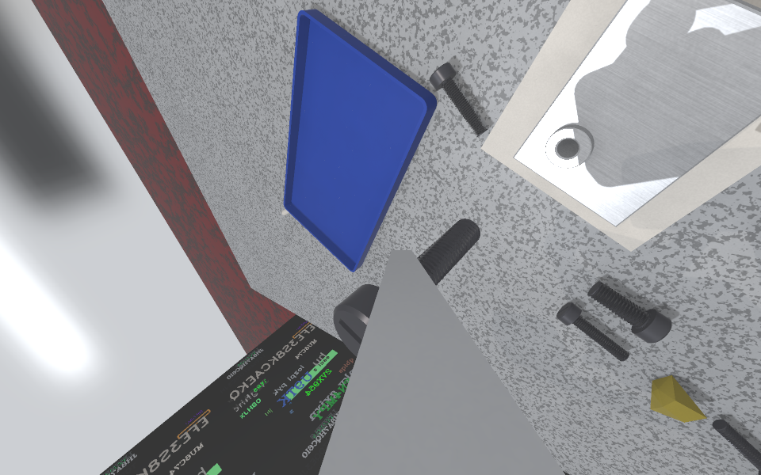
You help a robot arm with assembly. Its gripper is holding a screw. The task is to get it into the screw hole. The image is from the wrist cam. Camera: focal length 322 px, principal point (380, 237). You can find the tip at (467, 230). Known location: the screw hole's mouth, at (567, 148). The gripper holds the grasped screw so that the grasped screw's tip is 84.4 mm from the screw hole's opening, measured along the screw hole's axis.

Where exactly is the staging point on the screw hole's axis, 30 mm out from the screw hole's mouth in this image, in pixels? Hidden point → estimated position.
(545, 175)
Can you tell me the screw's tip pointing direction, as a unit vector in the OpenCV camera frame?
[0.63, -0.47, 0.62]
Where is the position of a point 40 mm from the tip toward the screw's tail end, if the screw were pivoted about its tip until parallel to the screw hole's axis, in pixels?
(378, 323)
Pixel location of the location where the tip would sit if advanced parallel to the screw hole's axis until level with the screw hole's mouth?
(557, 137)
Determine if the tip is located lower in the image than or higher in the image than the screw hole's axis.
Higher
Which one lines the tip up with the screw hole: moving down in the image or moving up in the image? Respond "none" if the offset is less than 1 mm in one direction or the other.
Down
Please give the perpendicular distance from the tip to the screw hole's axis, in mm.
7 mm
